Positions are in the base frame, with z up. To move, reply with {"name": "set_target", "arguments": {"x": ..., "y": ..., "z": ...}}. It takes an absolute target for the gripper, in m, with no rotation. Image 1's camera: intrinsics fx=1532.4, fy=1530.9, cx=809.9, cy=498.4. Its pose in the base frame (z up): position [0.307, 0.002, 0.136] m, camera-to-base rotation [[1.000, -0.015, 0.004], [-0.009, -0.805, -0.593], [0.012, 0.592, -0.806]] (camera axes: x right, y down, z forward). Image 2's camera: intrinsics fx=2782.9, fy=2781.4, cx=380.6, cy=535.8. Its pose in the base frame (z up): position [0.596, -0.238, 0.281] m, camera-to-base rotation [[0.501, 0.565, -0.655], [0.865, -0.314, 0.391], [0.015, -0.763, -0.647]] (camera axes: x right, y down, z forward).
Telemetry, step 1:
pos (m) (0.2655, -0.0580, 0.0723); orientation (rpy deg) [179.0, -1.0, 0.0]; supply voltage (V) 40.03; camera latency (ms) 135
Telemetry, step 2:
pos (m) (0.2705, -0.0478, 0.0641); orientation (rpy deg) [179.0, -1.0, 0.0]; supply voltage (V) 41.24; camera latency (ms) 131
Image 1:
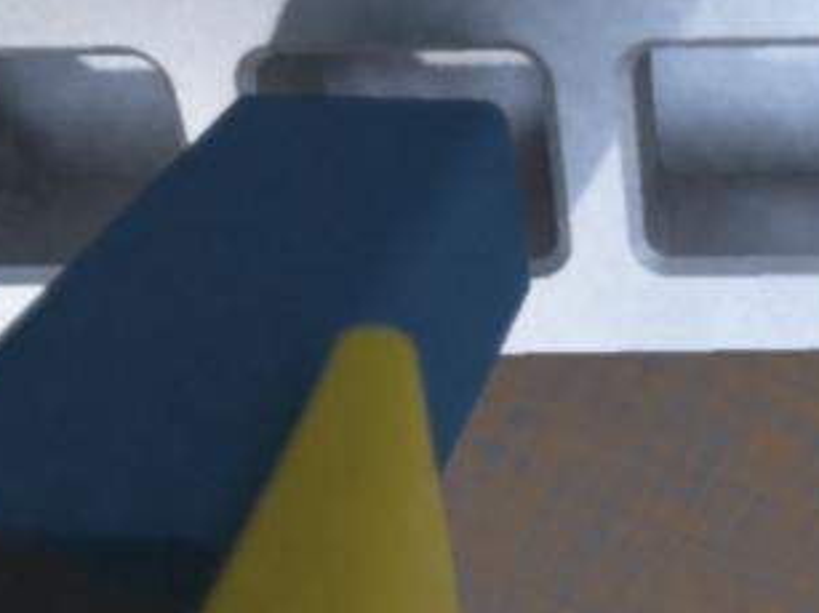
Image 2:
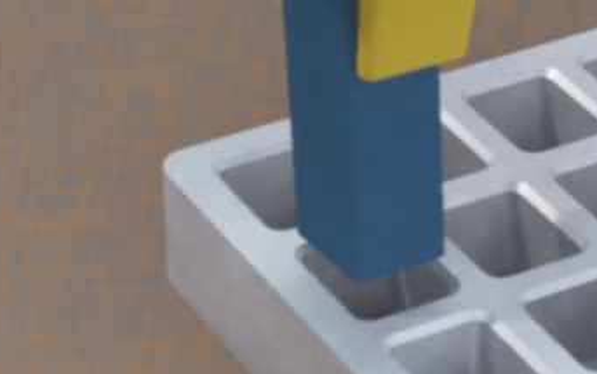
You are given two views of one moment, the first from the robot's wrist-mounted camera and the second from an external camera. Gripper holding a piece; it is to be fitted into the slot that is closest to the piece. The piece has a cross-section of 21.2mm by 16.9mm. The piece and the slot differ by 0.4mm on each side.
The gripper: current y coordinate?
-0.0478 m
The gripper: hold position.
{"name": "set_target", "arguments": {"x": 0.2705, "y": -0.0478, "z": 0.0641}}
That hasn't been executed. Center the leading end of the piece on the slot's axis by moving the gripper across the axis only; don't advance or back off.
{"name": "set_target", "arguments": {"x": 0.2715, "y": -0.0472, "z": 0.0641}}
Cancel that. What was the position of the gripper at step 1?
(0.2655, -0.0580, 0.0723)
